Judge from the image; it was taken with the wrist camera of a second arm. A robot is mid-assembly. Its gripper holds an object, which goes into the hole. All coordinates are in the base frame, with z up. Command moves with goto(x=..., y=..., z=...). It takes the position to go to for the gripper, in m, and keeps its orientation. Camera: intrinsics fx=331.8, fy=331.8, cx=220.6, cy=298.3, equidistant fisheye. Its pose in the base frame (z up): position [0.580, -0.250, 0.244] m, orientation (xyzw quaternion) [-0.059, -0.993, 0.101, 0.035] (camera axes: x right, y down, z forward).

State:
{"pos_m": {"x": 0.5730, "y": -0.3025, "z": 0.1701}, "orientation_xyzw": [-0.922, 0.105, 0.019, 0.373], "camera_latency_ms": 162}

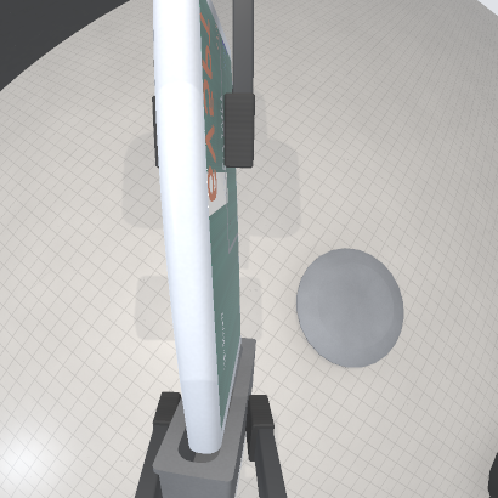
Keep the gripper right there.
goto(x=0.5730, y=-0.3025, z=0.1701)
